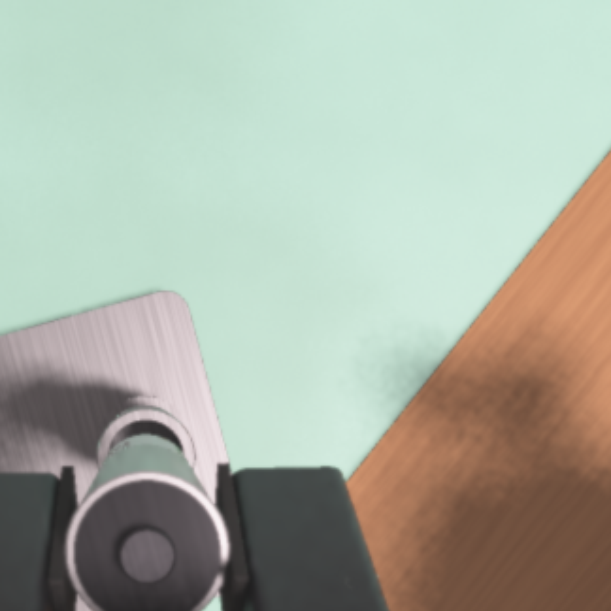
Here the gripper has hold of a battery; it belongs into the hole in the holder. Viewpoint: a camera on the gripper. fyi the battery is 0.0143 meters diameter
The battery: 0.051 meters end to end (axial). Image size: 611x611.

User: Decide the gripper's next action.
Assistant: It's lined up and straight, so push it straight in.
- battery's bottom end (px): [145, 480]
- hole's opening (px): [145, 458]
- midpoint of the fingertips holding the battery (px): [146, 501]
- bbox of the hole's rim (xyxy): [107, 419, 184, 495]
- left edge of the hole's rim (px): [107, 458]
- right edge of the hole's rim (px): [184, 458]
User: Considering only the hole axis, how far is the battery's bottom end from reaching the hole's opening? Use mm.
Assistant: Can't tell exactly when looking along the axis: roughly 24 to 40 mm. A side view would settle it.
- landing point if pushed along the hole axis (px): [145, 460]
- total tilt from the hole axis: 0°
